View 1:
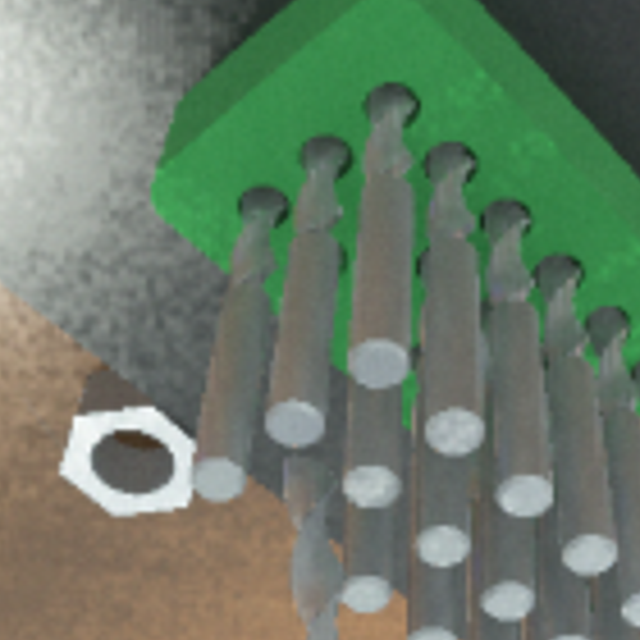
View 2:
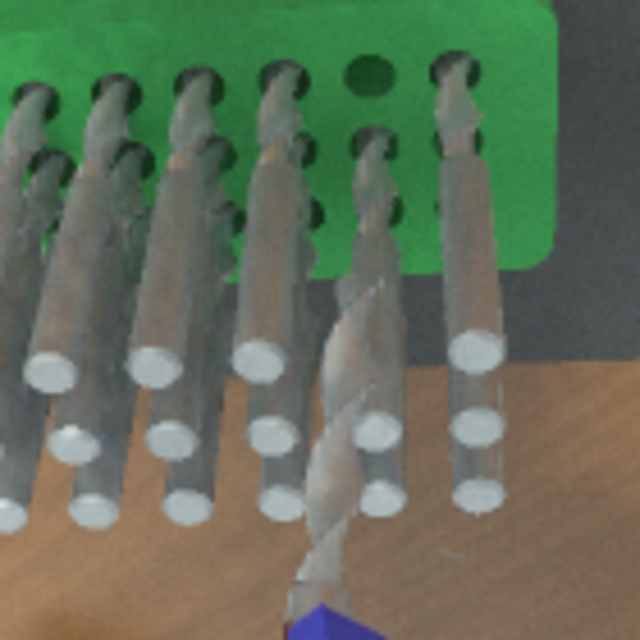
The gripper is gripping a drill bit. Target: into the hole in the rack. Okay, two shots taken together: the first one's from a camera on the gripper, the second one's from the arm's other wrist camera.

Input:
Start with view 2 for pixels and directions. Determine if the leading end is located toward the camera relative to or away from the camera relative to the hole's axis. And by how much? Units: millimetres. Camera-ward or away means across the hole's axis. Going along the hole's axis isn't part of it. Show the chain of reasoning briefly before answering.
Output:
View 2: leading end at (360, 281), hole at (369, 76)
View 1: leading end at (307, 467), hole at (323, 260)
Let g be the gap along the axis, d the offset away from view 2's camera, and s the offset to the right in view 2
s ≈ -0.9 mm
In view 2 it looks 24.0 mm out along the axis: 0.53 g + 0.85 d = 24.0
In view 1 it looks 25.1 mm out along the axis: 0.55 g - 0.59 d - 0.6 s = 25.1
Solving: g = 44.9 mm, d = 0.2 mm
Answer: away, 0.2 mm
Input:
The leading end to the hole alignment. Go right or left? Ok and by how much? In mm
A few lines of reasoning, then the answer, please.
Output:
Leading end at (360, 281), hole at (369, 76)
Gap along the axis ≈ 44.9 mm
Pushed straight in, it lands at (363, 77)
Its miss has a component of 6.6 px left
Scale that way ≈ 7.14 px/mm
Offset = 6.6 / 7.14 = 0.9 mm
Answer: right, 0.9 mm
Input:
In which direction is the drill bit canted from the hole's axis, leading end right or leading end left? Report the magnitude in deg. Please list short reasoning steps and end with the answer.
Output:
Leading end at (360, 281)
30 mm back along its center line: (334, 488)
If it were straight, that would be at (358, 471)
The difference has a component of 23.9 px left
At about 9.67 px/mm, that's 23.9 / 9.67 = 2.5 mm
Its tail end leans asin(2.5 / 30) = 5° that way, so its leading end points right
Answer: right, 5°
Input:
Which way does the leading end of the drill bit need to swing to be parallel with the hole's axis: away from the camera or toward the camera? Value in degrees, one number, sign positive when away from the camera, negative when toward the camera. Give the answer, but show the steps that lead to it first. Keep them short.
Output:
If it were straight, the drill bit would be seen about 40° from end-on
It's seen about 46° from end-on
Its tail end leans 46 - 40 = 6° away from the camera, so its leading end points toward the camera
Answer: 6
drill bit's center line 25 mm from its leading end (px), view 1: (322, 619)
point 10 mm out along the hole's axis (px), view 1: (318, 299)
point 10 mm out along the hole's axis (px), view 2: (369, 115)
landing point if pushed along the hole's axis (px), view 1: (328, 263)
